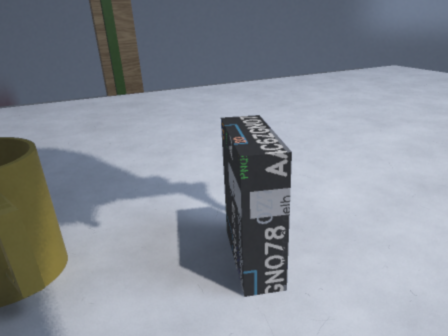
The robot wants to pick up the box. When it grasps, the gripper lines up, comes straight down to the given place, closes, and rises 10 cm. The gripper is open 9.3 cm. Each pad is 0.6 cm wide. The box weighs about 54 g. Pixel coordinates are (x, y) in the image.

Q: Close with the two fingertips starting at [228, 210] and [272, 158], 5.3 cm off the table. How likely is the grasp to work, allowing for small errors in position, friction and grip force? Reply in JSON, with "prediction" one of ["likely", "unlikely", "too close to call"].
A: {"prediction": "too close to call"}
